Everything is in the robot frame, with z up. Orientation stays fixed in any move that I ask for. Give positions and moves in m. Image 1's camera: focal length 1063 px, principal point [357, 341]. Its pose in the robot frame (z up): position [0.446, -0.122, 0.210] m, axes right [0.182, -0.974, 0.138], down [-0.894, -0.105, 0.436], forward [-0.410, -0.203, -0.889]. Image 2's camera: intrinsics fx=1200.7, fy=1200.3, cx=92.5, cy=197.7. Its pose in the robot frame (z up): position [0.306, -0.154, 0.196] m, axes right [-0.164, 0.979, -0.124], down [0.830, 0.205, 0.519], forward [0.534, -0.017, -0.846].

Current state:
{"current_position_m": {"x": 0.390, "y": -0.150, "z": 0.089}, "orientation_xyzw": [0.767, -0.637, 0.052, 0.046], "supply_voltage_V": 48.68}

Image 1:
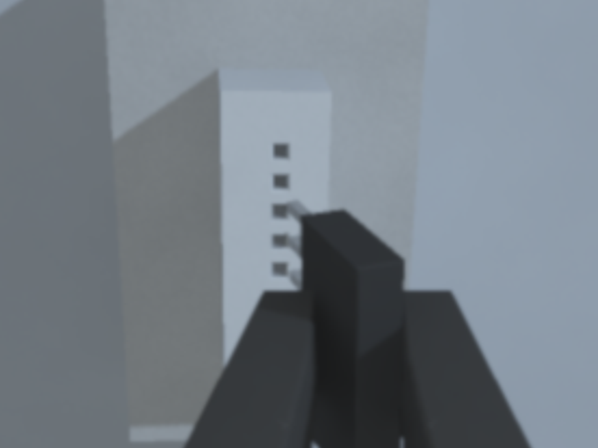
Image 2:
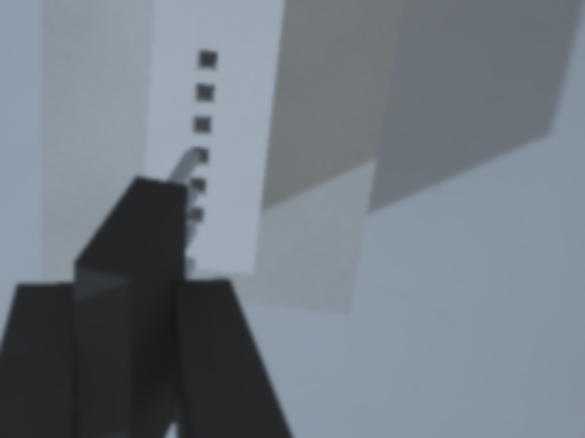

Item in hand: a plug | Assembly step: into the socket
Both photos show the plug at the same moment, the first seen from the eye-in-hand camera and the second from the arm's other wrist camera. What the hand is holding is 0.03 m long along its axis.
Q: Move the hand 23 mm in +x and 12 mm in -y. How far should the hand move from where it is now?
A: {"x": 0.023, "y": -0.012, "z": 0.000}

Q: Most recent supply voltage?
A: 48.68 V
